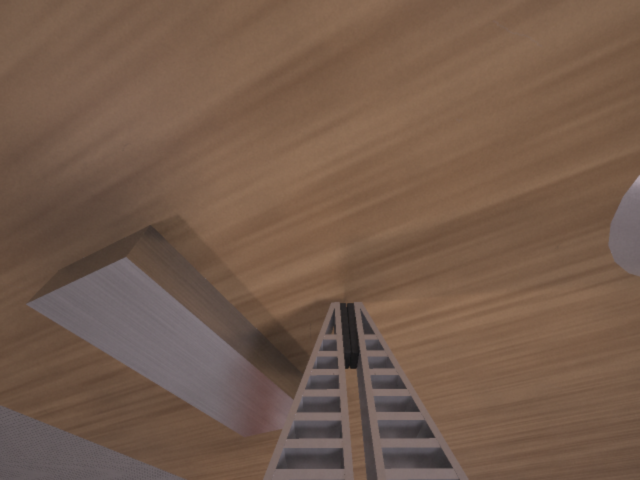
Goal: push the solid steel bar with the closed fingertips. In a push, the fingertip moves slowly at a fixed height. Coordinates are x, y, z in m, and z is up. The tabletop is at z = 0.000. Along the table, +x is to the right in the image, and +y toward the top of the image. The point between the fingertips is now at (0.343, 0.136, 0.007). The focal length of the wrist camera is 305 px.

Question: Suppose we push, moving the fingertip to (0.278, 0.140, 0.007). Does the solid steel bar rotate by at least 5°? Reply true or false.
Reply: true

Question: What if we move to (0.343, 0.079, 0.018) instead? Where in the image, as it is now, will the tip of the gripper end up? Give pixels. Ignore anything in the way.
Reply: (341, 410)

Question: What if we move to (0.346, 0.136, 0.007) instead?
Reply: (355, 312)

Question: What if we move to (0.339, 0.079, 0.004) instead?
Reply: (332, 381)

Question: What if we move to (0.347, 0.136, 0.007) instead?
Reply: (356, 310)

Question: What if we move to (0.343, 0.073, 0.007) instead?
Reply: (339, 393)
